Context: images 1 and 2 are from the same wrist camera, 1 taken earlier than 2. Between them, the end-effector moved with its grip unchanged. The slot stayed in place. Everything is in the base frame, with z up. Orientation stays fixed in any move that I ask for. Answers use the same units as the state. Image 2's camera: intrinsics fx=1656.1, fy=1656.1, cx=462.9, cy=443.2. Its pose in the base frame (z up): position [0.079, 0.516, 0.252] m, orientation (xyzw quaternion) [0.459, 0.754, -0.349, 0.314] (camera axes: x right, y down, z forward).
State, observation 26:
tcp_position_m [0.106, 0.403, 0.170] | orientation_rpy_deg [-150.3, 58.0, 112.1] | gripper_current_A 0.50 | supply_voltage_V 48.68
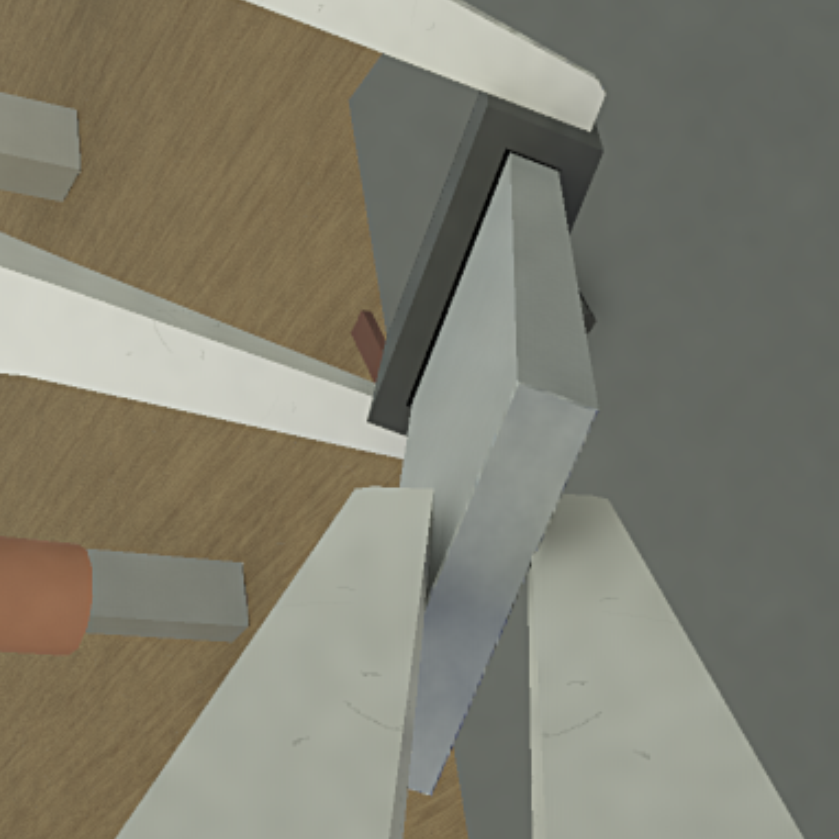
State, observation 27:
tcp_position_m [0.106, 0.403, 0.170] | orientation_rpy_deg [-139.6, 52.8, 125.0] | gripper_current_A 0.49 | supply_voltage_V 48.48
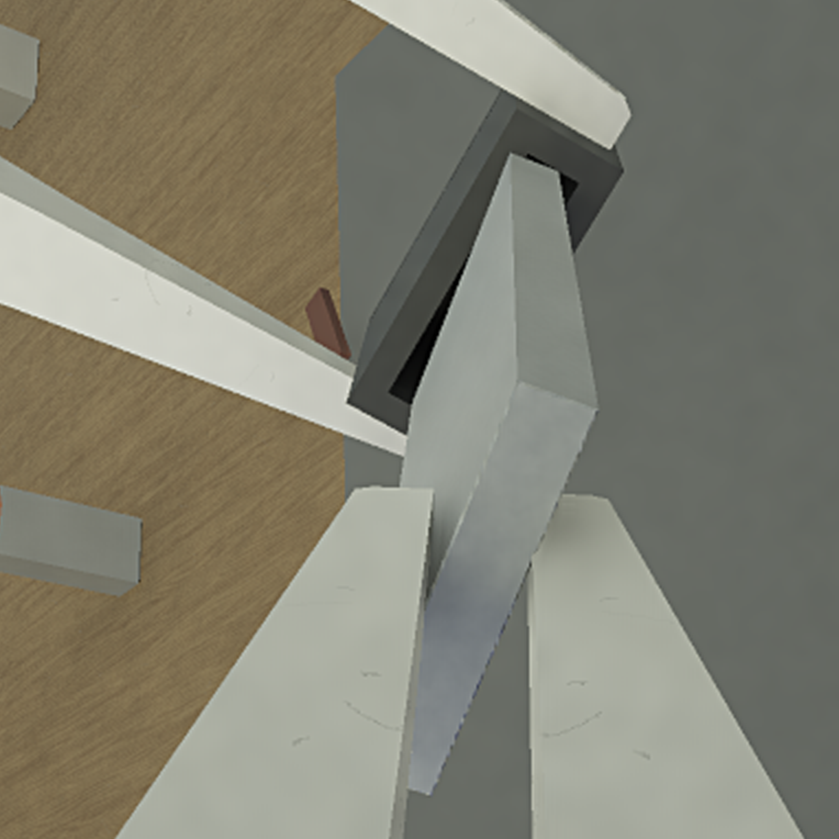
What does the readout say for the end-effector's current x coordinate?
0.106 m
